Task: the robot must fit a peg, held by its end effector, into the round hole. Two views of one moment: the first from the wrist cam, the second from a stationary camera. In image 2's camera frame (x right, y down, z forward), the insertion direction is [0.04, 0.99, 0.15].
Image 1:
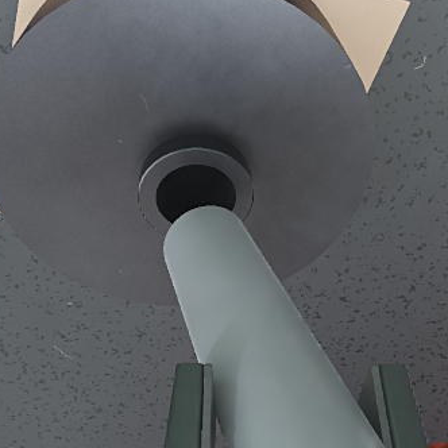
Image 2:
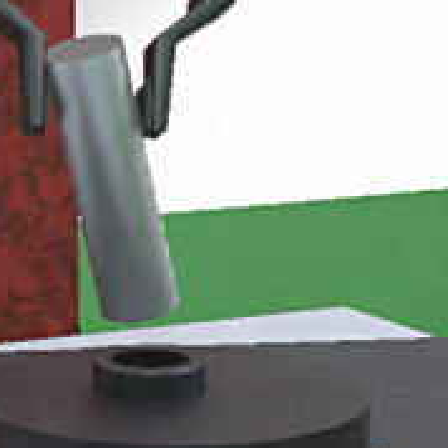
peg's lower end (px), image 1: (205, 244)
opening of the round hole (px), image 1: (196, 198)
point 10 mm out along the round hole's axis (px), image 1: (196, 220)
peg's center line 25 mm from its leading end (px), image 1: (231, 298)
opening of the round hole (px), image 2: (149, 358)
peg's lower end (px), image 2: (139, 305)
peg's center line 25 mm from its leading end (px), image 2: (122, 227)
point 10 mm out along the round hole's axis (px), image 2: (149, 325)
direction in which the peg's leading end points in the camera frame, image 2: [0.26, 0.91, 0.32]
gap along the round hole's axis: 14.8 mm
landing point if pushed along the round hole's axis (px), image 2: (139, 355)
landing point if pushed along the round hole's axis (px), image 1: (204, 210)
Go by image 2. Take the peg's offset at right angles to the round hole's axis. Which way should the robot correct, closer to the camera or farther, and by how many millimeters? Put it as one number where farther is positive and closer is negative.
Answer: -4.1 mm
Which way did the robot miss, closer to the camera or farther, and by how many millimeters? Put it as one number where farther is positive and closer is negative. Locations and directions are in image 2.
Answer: +4.1 mm
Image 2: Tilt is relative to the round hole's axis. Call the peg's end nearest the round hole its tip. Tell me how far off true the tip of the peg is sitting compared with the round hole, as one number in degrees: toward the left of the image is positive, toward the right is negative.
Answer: -11°
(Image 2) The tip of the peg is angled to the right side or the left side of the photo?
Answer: It is angled to the right side.
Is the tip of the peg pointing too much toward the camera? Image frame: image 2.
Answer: No
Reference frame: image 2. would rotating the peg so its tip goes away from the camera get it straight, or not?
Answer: no
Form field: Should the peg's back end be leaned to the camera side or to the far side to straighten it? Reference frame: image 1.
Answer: The back end should be leaned 12° to the far side.
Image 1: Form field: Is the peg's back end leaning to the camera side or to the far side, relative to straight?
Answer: The back end leans 12° to the camera side.
